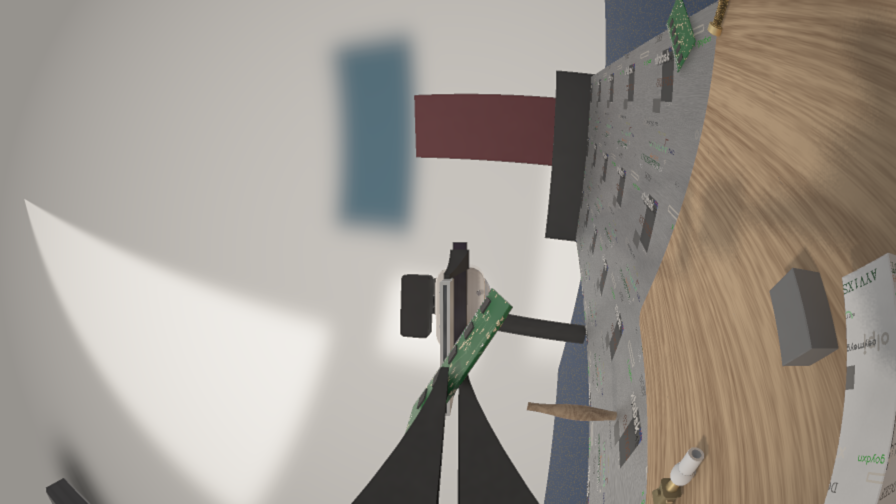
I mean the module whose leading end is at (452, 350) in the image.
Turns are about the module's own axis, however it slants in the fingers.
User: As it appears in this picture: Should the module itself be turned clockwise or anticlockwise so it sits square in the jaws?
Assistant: anticlockwise
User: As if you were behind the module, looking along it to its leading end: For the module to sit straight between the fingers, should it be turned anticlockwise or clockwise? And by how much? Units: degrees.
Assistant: anticlockwise, 30°
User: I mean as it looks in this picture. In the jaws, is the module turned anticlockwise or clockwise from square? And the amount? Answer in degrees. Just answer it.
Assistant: clockwise, 30°
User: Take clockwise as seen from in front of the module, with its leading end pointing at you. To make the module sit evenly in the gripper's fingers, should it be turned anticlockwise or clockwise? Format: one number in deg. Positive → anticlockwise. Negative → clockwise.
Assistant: -30
